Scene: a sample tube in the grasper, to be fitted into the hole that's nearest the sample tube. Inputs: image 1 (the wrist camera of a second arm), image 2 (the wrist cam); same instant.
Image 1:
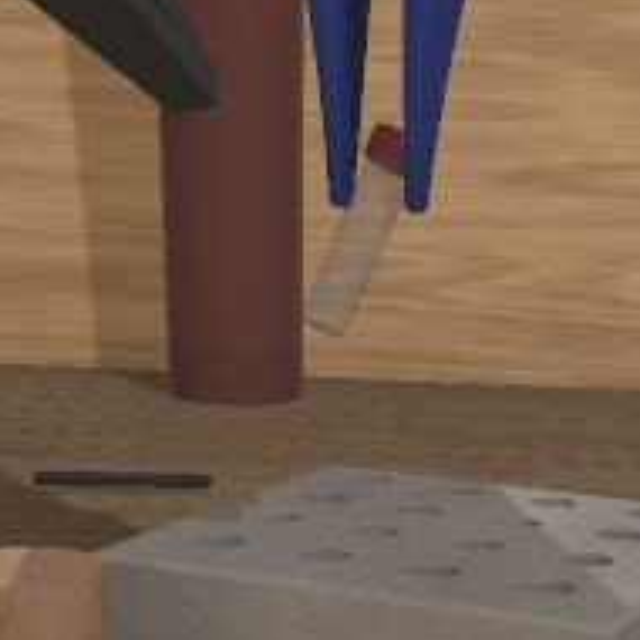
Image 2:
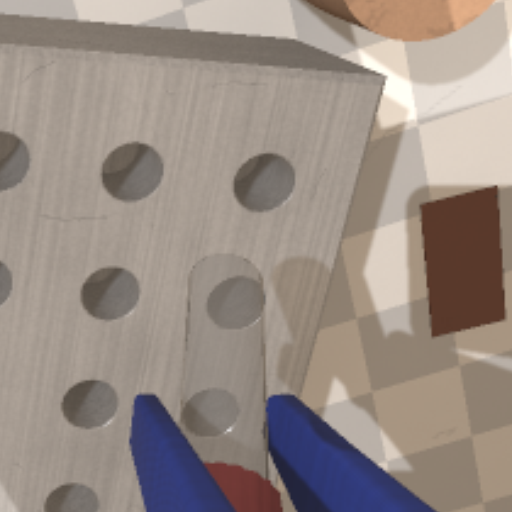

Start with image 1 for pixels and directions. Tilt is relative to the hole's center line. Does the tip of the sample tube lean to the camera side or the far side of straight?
It leans to the camera side, by 14°.

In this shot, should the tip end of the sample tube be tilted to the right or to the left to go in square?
It should be tilted to the right.

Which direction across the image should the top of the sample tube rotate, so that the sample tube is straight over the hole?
Left

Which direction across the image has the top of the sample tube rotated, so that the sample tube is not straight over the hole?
Right
